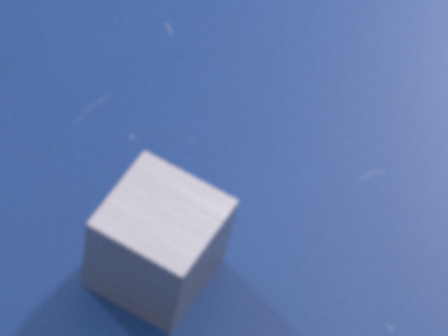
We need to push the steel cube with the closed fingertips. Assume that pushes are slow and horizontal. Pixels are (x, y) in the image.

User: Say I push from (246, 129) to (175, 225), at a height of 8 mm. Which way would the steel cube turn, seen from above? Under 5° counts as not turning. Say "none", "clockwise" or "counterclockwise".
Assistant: none

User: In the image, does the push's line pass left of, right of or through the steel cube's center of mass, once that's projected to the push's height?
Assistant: Through it

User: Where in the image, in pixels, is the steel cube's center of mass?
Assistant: (157, 243)
